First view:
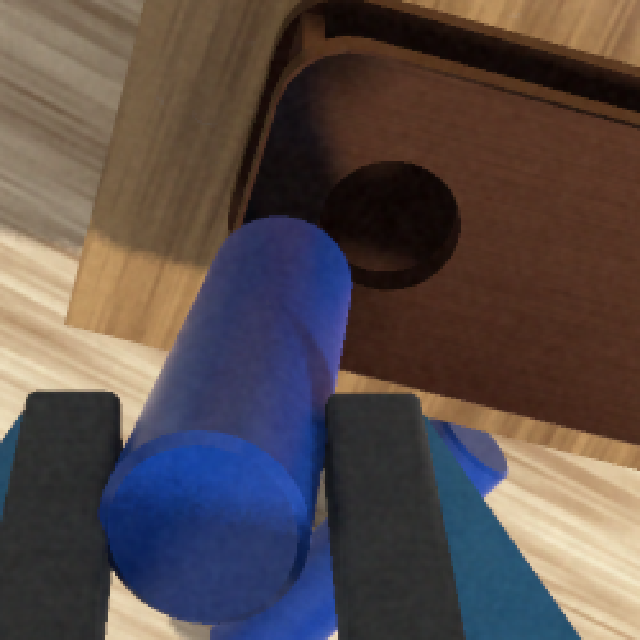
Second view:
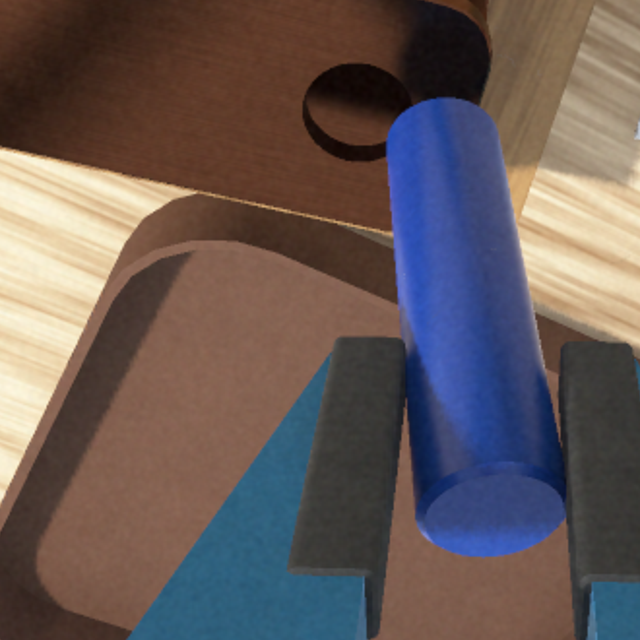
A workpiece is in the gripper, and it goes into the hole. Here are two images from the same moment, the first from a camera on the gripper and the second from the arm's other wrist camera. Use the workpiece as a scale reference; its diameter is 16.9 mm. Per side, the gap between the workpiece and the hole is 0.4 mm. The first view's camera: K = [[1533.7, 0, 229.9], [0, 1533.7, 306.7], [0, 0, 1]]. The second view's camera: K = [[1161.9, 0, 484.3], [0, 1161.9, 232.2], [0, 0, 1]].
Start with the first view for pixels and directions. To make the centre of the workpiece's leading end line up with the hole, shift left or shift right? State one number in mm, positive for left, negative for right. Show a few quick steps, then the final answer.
Tip at (281, 282), hole at (389, 226)
Gap along the axis ≈ 12.6 mm
Pushed straight in, it lands at (281, 239)
Its miss has a component of 108.6 px left
Scale that way ≈ 7.95 px/mm
Offset = 108.6 / 7.95 = 13.7 mm
Answer: -13.7
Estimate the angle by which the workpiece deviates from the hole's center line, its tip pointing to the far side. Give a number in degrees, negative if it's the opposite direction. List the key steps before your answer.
If it were straight, the workpiece would be seen about 26° from end-on
It's seen about 18° from end-on
Its tail end leans 26 - 18 = 8° to the near side, so its tip points to the far side
Answer: +8
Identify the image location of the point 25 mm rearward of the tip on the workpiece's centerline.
(258, 353)
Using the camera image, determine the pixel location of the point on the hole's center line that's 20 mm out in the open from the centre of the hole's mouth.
(399, 297)
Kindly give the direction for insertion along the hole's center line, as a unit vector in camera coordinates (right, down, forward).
[0.04, -0.45, 0.89]
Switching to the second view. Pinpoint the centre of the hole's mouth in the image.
(358, 113)
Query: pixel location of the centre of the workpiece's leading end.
(442, 140)
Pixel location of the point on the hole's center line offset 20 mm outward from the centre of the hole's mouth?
(348, 177)
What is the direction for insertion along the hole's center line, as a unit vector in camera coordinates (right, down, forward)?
[-0.02, -0.55, 0.84]
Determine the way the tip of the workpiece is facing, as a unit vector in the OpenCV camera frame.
[-0.11, -0.66, 0.74]
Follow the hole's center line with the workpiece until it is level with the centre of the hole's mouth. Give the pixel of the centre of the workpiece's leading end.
(443, 102)
